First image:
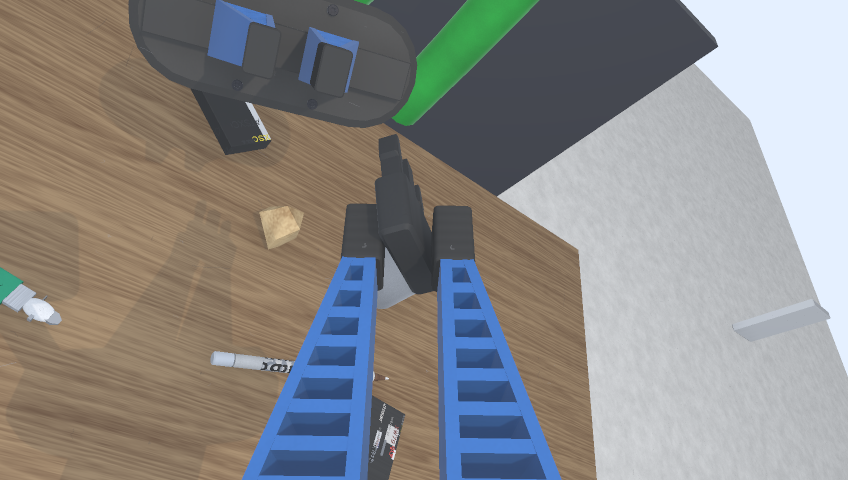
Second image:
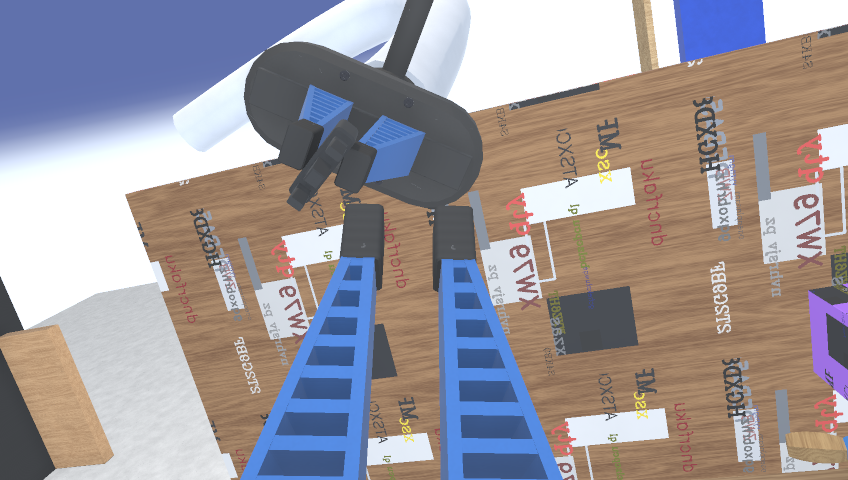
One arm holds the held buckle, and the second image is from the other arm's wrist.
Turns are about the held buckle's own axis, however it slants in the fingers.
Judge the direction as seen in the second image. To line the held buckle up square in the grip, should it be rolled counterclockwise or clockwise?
Counterclockwise

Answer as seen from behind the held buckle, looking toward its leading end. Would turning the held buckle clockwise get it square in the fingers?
Yes

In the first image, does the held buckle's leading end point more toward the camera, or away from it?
Away

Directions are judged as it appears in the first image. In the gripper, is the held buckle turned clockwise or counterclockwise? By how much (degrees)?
Counterclockwise, 17°

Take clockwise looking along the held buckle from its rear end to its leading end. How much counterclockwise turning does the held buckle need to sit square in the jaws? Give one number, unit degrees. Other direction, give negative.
-17
